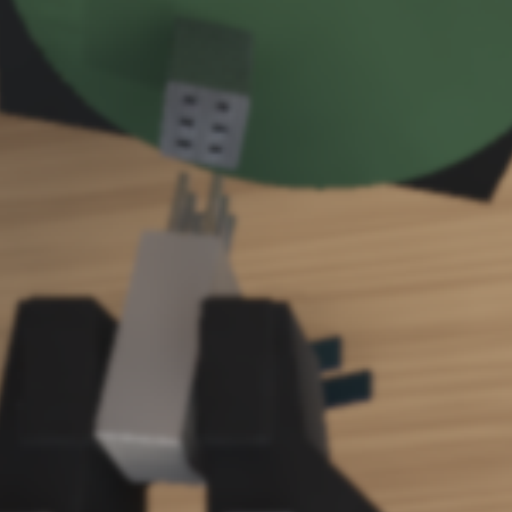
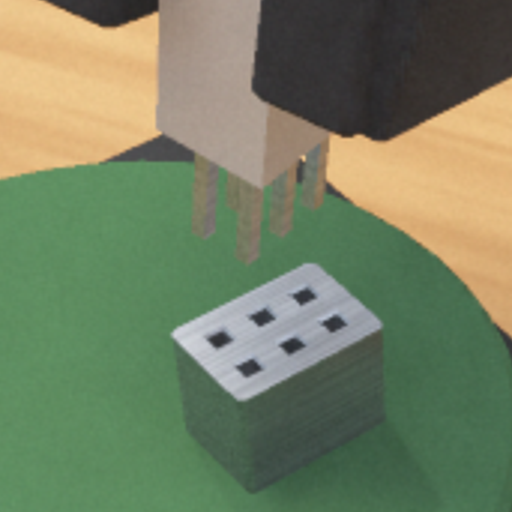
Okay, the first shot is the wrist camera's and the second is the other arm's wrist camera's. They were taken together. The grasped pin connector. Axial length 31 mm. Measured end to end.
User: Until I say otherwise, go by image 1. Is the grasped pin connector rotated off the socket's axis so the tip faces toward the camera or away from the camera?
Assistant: toward
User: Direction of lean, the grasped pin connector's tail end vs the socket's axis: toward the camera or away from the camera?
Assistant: away
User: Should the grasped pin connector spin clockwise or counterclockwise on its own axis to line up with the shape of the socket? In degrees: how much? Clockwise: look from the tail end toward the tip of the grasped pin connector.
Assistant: clockwise, 18°
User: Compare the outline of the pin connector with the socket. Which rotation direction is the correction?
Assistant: Clockwise
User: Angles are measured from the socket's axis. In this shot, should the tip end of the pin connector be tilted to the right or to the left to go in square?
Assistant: It should be tilted to the left.
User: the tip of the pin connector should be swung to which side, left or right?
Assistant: left
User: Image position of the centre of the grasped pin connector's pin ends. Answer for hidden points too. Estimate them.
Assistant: [209, 196]
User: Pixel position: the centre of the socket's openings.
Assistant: [203, 127]
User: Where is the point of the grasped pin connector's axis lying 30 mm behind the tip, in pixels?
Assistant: [153, 455]
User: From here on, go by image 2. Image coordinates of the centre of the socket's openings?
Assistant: [277, 329]
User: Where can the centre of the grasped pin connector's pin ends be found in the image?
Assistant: [258, 217]
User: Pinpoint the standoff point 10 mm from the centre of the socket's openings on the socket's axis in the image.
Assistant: [266, 214]
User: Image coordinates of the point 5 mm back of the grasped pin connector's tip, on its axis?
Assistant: [262, 157]
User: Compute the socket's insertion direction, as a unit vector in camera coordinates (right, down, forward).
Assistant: [-0.02, 0.65, 0.76]
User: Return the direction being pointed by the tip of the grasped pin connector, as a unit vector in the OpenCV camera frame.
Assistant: [-0.16, 0.62, 0.77]
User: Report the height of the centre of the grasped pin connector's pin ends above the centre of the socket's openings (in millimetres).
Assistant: 8.9 mm
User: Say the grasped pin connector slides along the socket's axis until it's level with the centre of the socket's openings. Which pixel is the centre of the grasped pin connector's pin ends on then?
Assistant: [268, 319]
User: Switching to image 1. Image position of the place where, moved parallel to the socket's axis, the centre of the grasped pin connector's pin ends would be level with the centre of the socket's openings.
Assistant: [214, 130]
